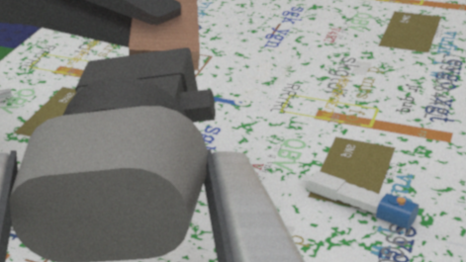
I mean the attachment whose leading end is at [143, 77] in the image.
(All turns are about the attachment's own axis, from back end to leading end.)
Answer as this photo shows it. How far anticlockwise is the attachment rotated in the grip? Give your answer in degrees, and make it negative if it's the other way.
13

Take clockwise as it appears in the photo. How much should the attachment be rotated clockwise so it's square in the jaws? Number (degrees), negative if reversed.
13
